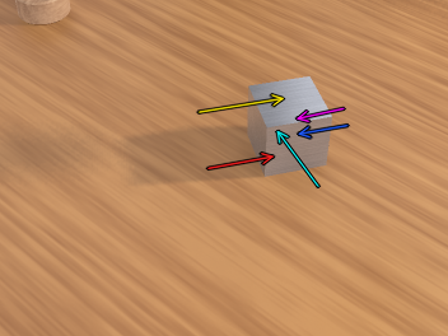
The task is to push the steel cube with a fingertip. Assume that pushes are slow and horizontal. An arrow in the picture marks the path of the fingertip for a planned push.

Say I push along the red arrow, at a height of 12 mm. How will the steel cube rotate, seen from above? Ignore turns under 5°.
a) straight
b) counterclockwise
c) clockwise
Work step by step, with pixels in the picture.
The push goes from (208, 168) to (272, 156).
In the picture, it goes mostly right.
The center of mass is at (287, 125). Projected to the push's height, it's at (286, 135).
The push's line passes below the center of mass.
Pushing right, below the center of mass, turns it counterclockwise.
Answer: b
